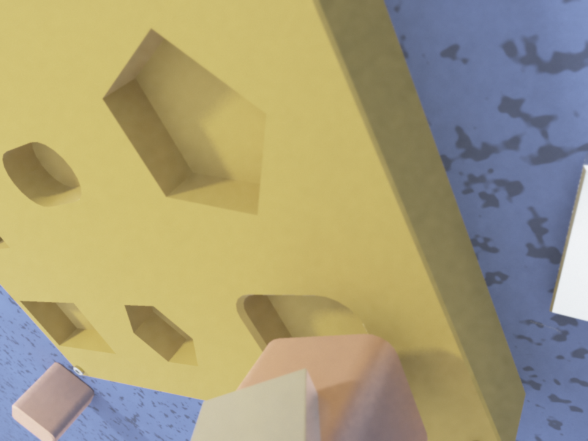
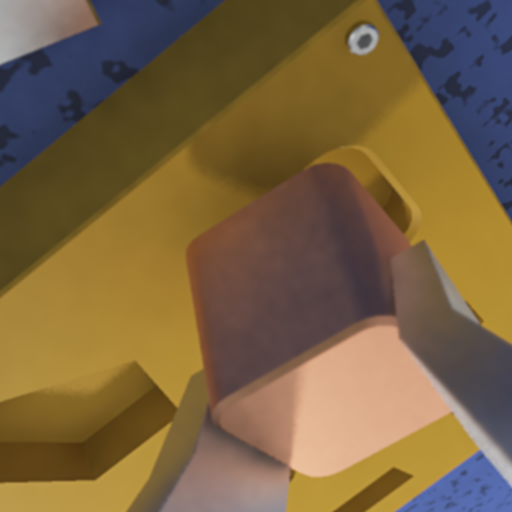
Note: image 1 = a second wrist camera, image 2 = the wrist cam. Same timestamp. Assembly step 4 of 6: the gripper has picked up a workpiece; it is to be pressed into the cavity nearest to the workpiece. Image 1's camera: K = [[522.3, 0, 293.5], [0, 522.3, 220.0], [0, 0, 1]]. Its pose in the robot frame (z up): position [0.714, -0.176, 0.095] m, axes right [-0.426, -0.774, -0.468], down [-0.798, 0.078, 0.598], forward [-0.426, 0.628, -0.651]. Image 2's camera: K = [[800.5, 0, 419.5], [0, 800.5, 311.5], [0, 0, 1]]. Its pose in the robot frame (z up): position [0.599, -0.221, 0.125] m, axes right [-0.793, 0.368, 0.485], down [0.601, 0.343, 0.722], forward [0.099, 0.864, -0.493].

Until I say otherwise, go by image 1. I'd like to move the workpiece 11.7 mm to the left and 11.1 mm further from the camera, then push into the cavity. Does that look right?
Not yet. Swing the workpiece's tail end 13 degrees further from the camera, pivoting on its leading end. Then make that move, and guide it straight in.
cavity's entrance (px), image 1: (313, 350)
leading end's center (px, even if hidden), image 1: (345, 391)
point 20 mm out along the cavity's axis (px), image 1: (277, 412)
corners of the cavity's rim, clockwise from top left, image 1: (231, 298), (345, 300), (401, 406), (289, 388)
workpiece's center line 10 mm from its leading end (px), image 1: (330, 423)
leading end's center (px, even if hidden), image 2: (303, 250)
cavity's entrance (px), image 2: (320, 242)
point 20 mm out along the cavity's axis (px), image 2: (363, 311)
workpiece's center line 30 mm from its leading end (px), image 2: (341, 379)
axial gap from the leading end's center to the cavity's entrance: 11.5 mm
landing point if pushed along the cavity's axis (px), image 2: (278, 209)
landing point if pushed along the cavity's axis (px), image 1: (364, 354)
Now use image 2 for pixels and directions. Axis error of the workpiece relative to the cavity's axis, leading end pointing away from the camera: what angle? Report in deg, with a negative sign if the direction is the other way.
+7
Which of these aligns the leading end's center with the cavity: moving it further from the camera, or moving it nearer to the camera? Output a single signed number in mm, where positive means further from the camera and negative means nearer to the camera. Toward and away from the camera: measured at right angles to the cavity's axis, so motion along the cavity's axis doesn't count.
+15.7
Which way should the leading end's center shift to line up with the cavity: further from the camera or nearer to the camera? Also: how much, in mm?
further, 15.7 mm
